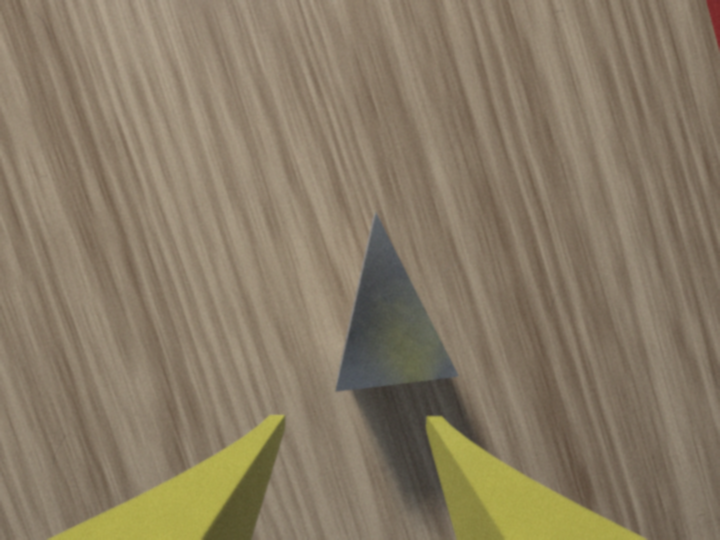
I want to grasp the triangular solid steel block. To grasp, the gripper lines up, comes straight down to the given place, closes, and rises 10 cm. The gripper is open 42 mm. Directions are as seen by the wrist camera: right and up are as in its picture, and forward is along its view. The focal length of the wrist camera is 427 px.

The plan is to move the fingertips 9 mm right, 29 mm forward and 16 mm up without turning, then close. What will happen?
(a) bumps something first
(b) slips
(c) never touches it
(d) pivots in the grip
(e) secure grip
a

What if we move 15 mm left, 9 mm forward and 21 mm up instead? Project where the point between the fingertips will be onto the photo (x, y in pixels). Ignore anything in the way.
[308, 346]

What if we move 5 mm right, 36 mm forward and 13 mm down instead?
[371, 421]

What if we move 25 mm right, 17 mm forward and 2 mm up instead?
[429, 396]

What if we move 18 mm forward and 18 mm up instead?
[356, 351]
